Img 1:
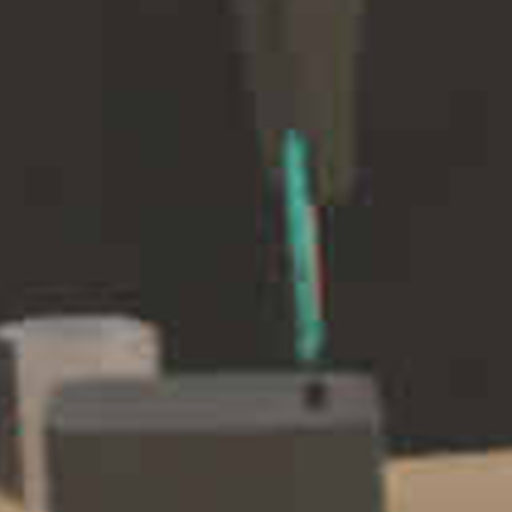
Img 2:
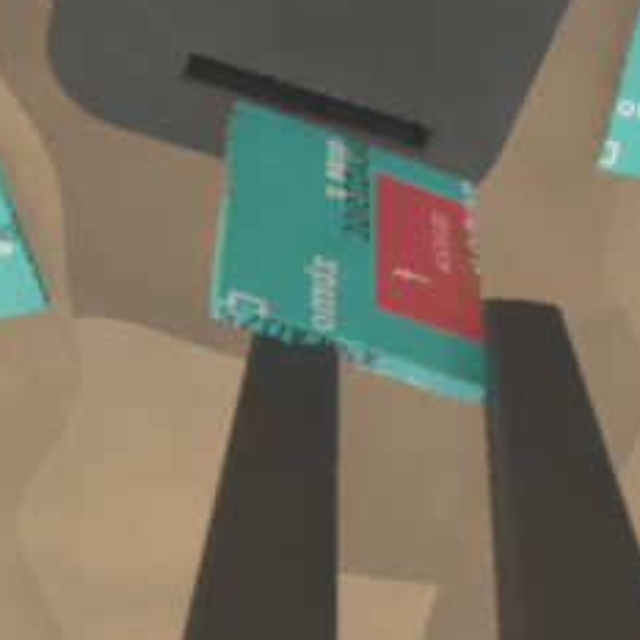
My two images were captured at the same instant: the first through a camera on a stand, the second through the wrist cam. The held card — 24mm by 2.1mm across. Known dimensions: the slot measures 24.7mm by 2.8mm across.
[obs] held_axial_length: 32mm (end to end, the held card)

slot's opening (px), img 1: (315,394)
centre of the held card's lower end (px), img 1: (310,348)
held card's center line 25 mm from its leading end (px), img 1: (300,183)
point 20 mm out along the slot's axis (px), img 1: (306,261)
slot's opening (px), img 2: (309,105)
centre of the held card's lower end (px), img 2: (352,149)
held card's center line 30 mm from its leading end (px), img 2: (351,339)
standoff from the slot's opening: 6.2 mm
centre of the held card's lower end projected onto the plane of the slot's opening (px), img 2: (352,116)
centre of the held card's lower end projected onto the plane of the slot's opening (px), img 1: (313,389)
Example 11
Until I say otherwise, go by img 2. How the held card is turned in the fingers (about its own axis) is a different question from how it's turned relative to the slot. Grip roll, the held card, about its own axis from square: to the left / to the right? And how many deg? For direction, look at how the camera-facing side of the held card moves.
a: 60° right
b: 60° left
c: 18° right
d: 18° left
c
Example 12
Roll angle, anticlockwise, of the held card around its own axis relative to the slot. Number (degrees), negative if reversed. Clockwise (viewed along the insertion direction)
-3
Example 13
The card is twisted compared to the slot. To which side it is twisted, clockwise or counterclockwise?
Clockwise
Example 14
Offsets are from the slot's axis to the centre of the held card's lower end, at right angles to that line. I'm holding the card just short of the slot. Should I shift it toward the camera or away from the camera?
I should shift it toward the camera.
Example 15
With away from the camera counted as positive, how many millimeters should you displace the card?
-1.1 mm
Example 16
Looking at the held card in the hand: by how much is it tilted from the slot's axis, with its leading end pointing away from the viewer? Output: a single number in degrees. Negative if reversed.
0
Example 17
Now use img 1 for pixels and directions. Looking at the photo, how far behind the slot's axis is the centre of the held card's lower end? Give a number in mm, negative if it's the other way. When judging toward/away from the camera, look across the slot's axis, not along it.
+4.3
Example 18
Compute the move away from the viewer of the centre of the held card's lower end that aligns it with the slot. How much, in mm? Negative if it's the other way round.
-4.3
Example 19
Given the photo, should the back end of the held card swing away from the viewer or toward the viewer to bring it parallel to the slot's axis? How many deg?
0°
